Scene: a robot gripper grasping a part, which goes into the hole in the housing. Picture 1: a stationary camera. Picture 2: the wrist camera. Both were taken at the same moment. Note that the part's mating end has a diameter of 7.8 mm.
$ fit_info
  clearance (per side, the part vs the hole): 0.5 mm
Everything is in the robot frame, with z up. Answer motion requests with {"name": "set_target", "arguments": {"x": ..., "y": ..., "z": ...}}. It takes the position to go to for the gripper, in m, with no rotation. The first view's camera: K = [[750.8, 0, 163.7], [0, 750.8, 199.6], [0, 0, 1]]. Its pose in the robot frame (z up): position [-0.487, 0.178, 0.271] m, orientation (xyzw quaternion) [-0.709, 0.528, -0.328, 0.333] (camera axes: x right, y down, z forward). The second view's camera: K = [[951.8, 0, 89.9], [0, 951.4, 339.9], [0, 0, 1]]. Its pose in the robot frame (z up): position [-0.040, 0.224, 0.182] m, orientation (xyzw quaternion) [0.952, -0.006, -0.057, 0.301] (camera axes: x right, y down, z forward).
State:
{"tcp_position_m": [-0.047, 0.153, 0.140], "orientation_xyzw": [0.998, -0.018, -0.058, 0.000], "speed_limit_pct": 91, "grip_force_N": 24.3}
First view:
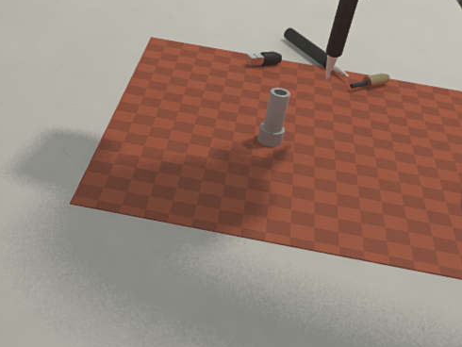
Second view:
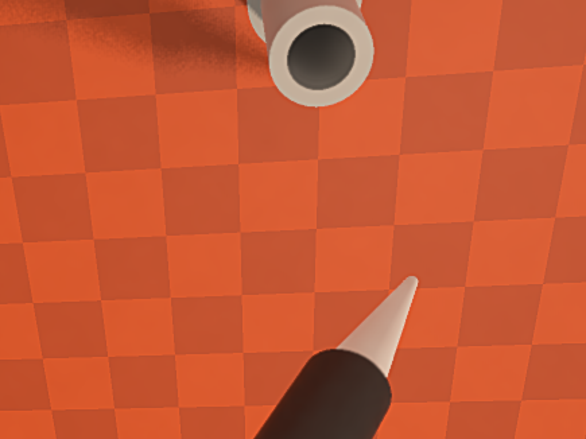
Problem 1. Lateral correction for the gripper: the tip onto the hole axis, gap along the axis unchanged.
{"name": "set_target", "arguments": {"x": -0.061, "y": 0.181, "z": 0.140}}
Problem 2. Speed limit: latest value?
91%
